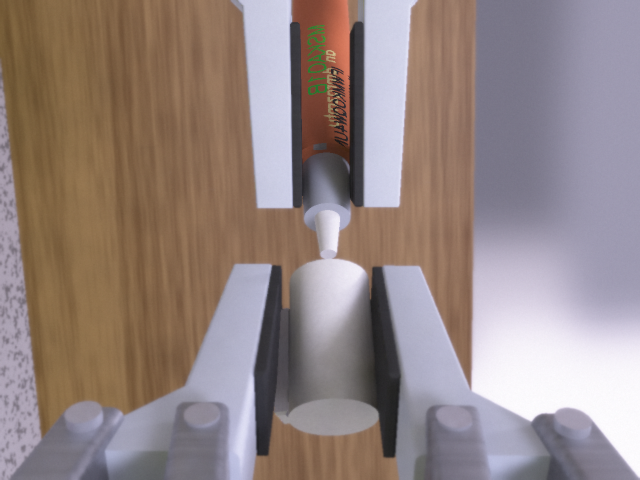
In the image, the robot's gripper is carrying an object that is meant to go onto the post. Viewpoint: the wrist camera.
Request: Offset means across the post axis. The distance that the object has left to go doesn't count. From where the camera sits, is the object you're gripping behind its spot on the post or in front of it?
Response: In front
